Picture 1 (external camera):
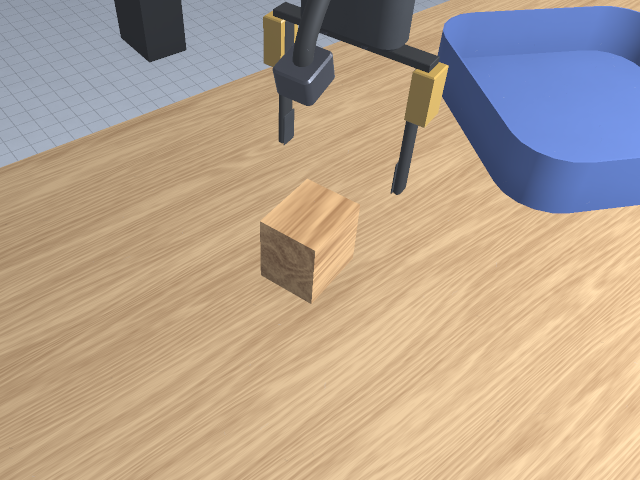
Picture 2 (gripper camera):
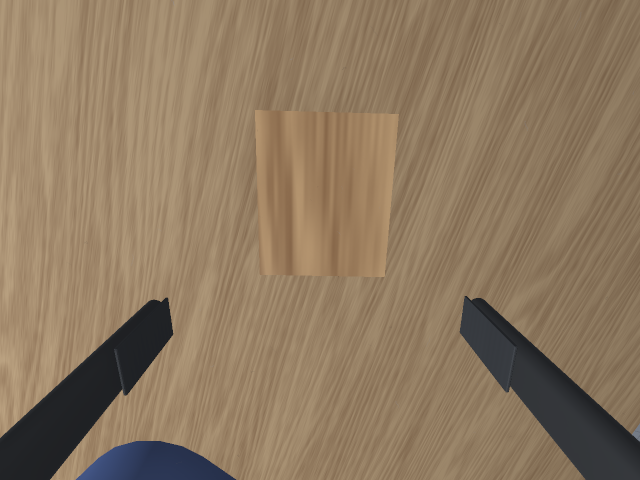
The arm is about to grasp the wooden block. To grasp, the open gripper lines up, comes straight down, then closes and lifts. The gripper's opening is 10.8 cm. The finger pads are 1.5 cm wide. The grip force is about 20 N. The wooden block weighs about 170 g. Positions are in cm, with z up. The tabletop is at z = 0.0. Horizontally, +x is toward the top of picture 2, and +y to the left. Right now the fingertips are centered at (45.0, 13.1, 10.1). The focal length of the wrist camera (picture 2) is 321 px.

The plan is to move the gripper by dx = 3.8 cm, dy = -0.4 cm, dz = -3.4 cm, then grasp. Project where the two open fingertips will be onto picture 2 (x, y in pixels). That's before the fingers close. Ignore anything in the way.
(201, 198) and (447, 197)

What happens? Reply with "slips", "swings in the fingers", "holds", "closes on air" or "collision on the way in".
holds
